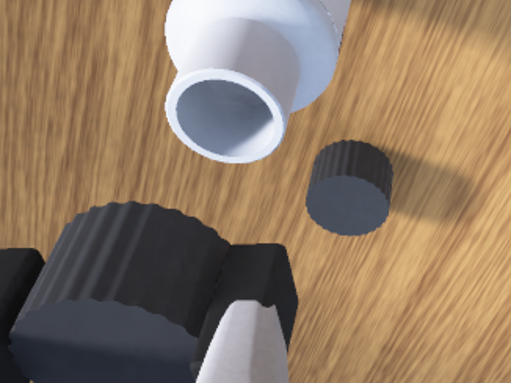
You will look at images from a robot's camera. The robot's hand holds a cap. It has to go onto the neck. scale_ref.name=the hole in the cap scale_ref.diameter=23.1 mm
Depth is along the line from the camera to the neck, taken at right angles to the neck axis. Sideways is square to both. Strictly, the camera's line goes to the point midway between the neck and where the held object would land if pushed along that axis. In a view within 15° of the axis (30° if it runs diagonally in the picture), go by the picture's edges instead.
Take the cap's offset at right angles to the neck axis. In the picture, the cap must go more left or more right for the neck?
More right
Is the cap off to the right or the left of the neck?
It's off to the left.
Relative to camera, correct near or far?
Far
